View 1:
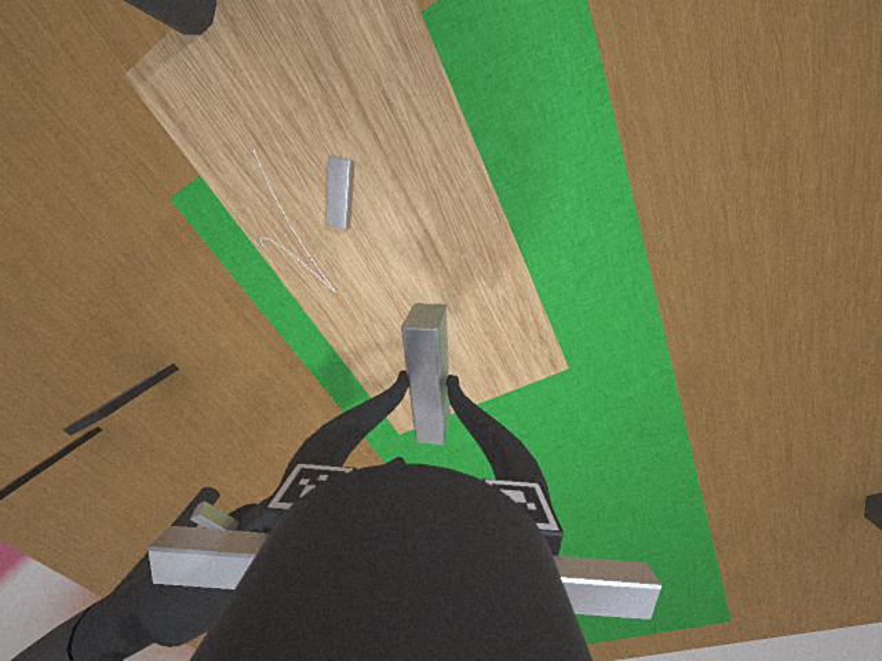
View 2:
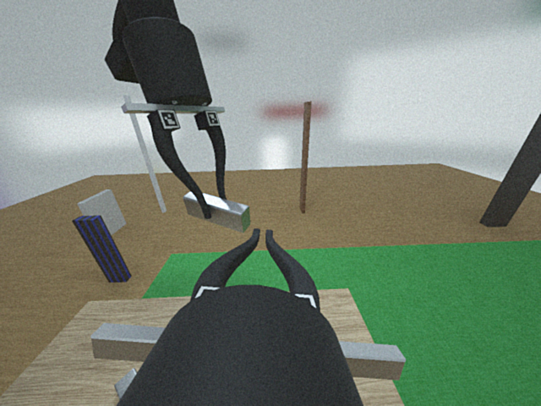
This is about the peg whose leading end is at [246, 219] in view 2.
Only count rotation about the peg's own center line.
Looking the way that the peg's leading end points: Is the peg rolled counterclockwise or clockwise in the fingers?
Clockwise

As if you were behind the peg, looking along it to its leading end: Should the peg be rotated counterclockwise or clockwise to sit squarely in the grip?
Counterclockwise

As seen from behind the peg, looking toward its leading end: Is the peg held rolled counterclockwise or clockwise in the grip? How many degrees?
Clockwise, 8°

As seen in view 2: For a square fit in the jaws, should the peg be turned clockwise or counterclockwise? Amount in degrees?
Clockwise, 8°
